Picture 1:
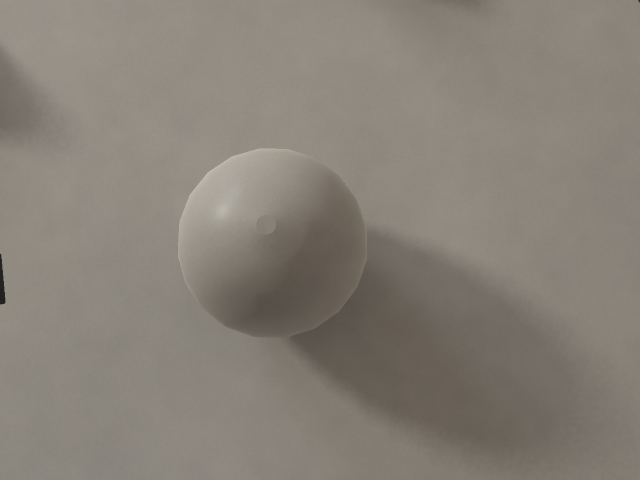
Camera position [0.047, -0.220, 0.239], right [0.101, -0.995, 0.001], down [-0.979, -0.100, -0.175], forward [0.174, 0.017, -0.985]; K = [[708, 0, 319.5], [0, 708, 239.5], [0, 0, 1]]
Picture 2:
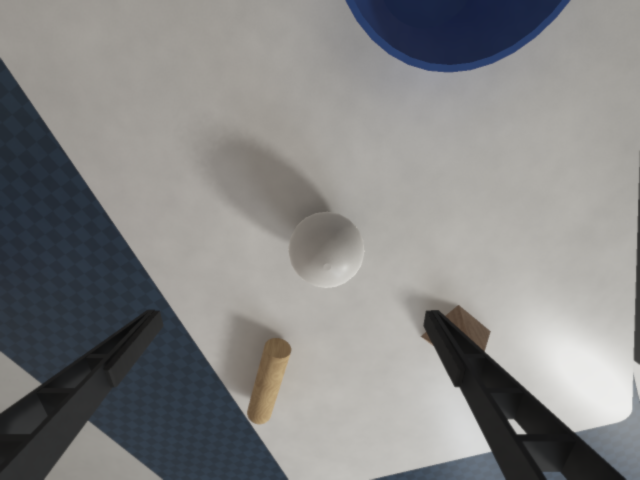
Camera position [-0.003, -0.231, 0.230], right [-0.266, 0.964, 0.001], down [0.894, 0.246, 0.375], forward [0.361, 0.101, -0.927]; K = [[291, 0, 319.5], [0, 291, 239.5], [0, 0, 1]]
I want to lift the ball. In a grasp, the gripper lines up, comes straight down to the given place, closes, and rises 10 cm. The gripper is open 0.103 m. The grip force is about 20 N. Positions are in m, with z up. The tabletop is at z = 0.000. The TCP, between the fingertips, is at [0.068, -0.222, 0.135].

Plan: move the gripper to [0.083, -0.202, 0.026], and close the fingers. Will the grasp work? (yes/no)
yes
